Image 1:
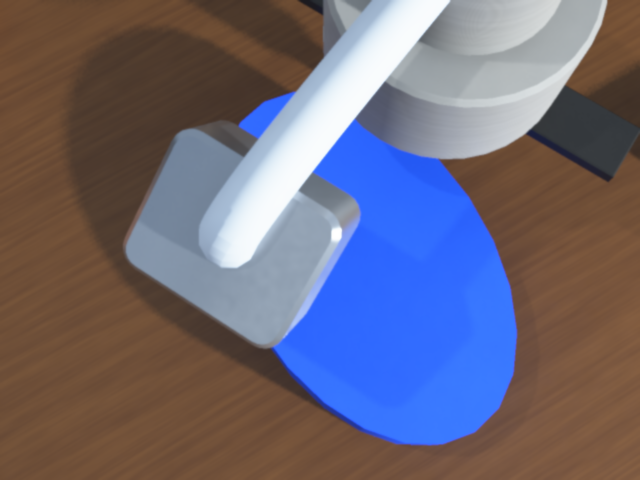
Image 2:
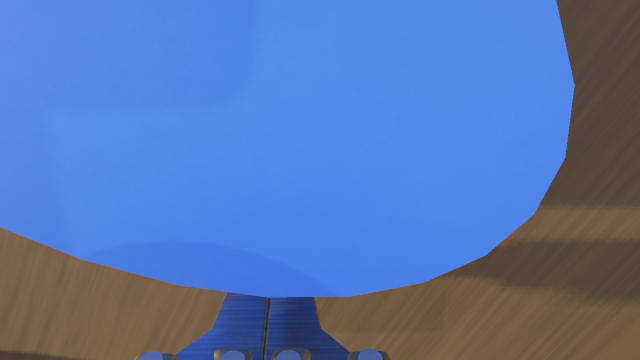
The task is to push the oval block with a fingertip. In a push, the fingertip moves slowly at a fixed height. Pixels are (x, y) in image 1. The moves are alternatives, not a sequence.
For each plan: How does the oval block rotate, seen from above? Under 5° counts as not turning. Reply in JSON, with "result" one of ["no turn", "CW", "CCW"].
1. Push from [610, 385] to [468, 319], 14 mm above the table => {"result": "no turn"}
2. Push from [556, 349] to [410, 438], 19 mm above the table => {"result": "CW"}
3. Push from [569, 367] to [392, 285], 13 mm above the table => {"result": "no turn"}
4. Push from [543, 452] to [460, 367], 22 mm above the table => {"result": "no turn"}
